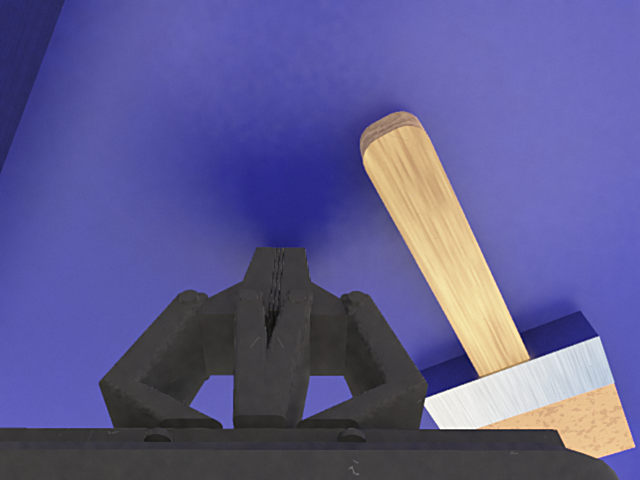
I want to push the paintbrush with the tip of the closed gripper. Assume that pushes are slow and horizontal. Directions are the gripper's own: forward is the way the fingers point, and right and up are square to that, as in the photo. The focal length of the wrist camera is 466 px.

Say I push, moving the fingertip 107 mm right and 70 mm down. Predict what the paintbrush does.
It slides, and turns counterclockwise by about 20° (seen from above).

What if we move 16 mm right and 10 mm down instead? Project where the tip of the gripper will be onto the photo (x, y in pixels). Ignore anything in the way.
(330, 301)
